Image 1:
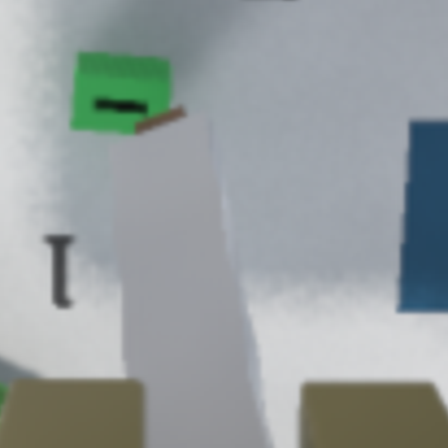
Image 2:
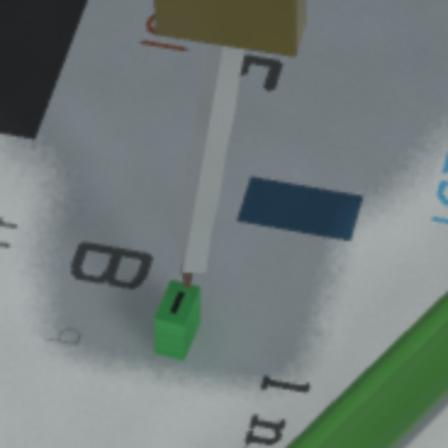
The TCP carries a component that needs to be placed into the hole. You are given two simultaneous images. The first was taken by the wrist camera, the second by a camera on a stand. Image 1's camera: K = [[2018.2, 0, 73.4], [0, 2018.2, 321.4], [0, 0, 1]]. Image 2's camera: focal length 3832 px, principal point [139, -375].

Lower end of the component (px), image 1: [160, 118]
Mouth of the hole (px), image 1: [120, 106]
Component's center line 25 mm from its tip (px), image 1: [177, 253]
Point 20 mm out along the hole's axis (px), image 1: [119, 179]
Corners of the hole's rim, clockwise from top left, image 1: [94, 97], [148, 102], [147, 114], [93, 110]
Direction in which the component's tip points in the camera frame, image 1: [-0.01, -0.48, 0.88]
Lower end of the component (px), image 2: [185, 278]
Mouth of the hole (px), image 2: [177, 302]
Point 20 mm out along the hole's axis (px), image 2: [176, 210]
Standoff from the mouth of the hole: 2 mm
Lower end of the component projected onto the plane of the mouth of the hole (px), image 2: [185, 287]
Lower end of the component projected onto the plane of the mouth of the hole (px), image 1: [160, 111]
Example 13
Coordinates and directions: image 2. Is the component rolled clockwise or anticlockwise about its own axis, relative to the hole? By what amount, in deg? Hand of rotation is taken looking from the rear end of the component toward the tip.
27 degrees anticlockwise
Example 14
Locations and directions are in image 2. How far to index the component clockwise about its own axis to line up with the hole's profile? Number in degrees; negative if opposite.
+27
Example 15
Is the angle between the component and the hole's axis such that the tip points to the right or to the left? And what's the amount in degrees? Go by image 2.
7 degrees left
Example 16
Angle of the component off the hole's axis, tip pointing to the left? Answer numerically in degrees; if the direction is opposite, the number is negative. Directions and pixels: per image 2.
+7
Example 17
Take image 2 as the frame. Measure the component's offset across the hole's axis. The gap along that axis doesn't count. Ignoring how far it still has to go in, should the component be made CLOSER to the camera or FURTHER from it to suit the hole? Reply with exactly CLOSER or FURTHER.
CLOSER
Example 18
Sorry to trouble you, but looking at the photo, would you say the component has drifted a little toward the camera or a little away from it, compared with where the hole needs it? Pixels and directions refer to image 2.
away
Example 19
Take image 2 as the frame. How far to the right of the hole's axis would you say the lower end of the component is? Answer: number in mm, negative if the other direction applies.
+1
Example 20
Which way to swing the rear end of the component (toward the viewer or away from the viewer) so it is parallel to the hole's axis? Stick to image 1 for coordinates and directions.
Toward
